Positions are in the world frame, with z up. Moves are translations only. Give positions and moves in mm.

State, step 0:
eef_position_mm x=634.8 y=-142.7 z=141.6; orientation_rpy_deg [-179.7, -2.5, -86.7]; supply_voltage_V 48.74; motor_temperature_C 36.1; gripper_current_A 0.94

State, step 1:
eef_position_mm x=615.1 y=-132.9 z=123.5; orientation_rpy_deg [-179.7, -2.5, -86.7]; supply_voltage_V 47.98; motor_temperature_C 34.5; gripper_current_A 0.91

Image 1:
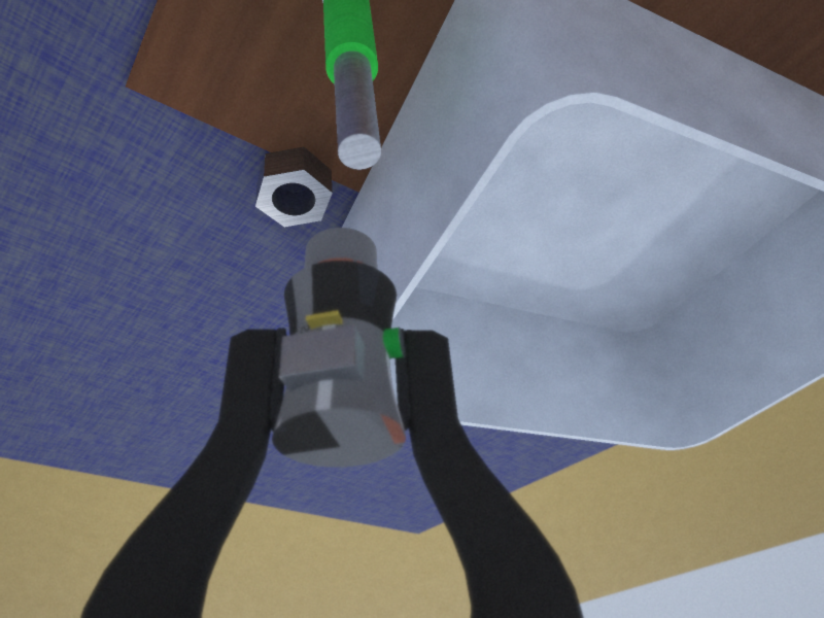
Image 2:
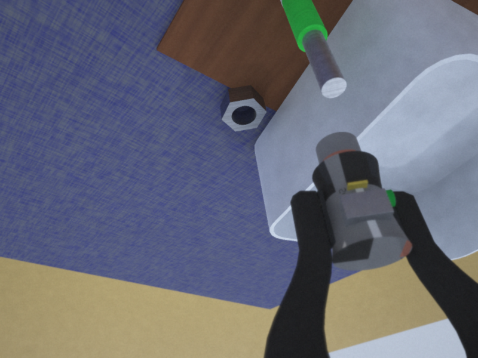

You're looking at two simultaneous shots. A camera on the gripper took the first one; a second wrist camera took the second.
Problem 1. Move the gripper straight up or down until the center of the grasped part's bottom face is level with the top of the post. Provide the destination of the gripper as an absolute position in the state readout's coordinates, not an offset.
x=615.1 y=-132.9 z=98.1
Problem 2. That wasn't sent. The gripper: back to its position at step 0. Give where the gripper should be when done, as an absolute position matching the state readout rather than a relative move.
x=634.8 y=-142.7 z=141.6
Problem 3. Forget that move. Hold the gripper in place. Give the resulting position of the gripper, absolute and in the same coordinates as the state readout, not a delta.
x=615.1 y=-132.9 z=123.5
